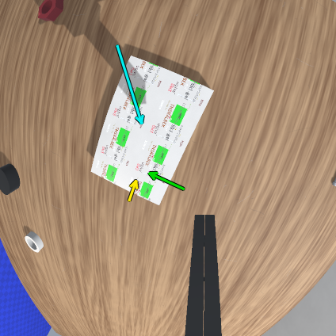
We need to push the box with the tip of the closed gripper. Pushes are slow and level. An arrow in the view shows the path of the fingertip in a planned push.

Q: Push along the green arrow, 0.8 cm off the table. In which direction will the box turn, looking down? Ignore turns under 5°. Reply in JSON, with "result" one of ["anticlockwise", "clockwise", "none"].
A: {"result": "clockwise"}
